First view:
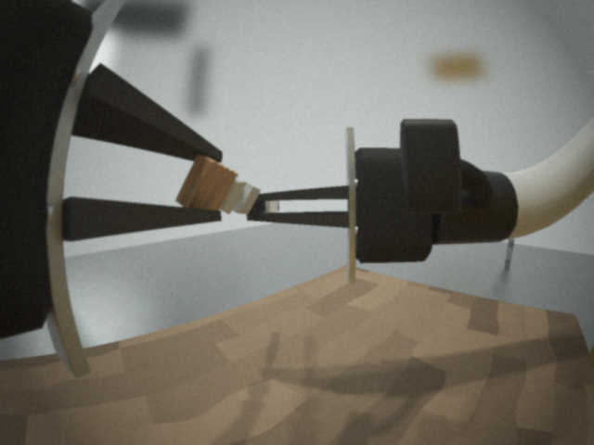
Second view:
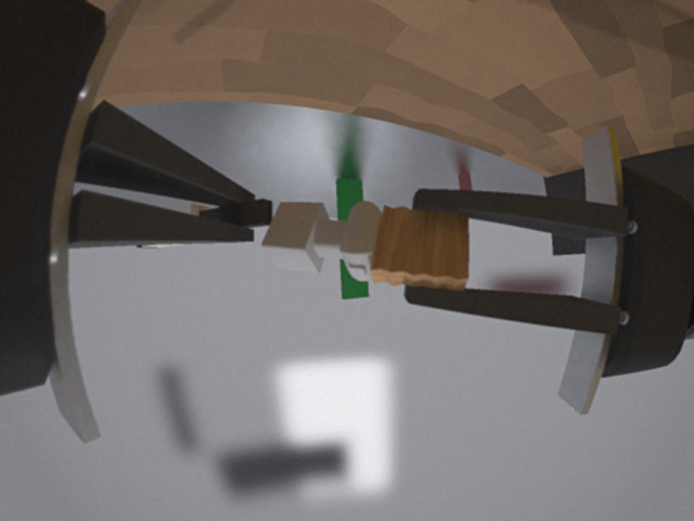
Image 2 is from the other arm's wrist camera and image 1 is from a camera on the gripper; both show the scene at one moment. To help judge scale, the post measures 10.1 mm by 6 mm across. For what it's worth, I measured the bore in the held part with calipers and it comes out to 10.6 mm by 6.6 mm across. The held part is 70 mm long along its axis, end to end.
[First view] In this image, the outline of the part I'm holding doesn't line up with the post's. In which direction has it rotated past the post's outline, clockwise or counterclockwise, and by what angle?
Clockwise, 31°.

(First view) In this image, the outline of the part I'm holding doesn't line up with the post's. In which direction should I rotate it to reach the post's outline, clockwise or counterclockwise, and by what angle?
Counterclockwise, 31°.

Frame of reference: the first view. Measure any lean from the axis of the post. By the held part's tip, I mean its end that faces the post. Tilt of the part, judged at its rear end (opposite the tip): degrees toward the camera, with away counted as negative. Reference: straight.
-5°

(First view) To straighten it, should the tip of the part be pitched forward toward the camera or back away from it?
The tip should be pitched back away from the camera.

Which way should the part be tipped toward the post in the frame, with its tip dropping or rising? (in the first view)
rising

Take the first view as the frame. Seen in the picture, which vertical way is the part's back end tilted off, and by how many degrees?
Up, 7°

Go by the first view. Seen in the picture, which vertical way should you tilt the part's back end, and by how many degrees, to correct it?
Down, 7°

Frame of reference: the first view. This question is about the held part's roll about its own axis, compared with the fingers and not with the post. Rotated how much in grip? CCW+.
-31°

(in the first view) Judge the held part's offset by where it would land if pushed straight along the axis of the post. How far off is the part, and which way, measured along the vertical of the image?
9.2 mm toward the top

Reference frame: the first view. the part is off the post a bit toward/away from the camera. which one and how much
away, 3.1 mm

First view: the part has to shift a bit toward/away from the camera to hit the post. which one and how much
toward, 3.1 mm

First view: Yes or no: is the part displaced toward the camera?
No
